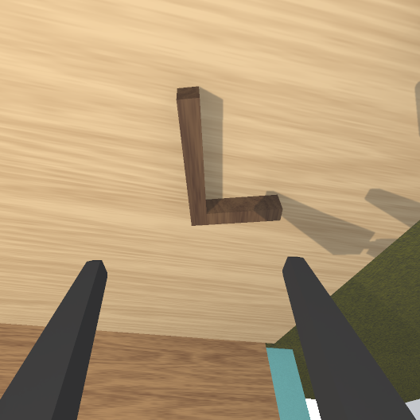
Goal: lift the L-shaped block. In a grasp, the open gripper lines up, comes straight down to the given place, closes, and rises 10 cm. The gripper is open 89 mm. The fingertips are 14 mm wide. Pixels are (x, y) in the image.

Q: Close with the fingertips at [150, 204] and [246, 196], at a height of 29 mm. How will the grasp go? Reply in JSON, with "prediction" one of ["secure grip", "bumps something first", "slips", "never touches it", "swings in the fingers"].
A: {"prediction": "never touches it"}
